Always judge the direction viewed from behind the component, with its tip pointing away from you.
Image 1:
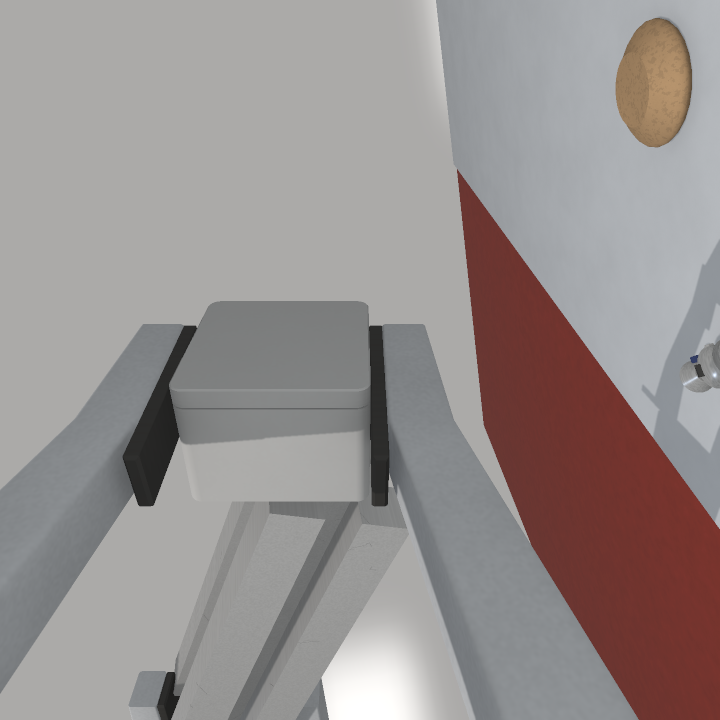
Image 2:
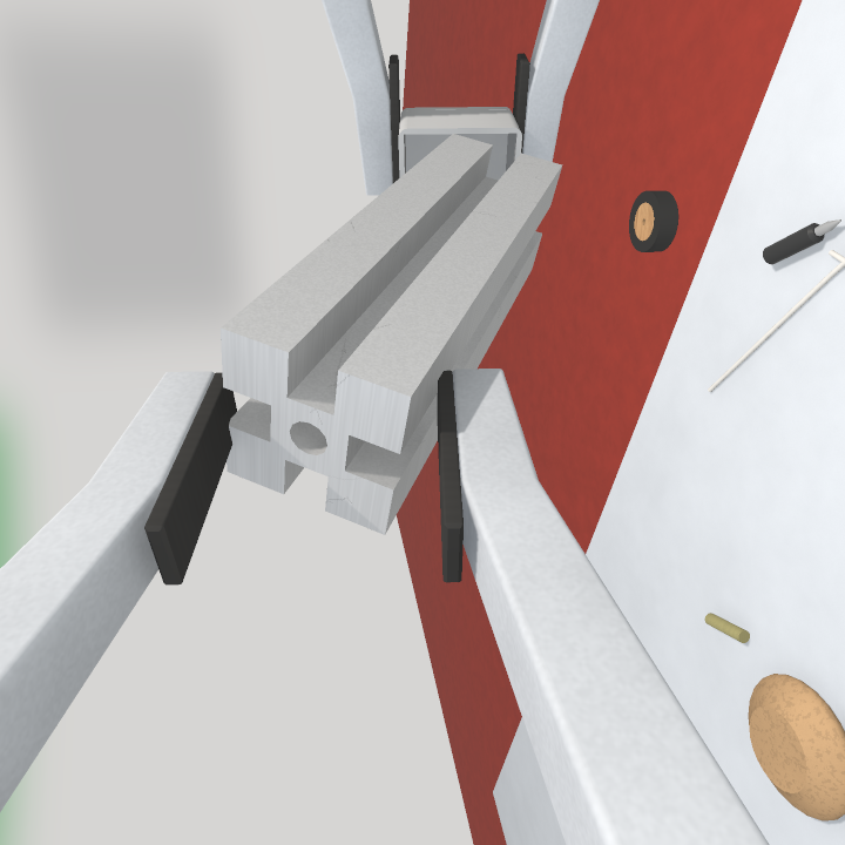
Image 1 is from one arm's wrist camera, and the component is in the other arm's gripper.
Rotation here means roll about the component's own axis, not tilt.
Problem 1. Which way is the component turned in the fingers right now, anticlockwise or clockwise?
Clockwise
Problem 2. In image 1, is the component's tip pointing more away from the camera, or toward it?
Toward
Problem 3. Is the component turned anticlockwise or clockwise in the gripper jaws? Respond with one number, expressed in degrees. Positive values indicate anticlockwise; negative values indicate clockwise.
-10
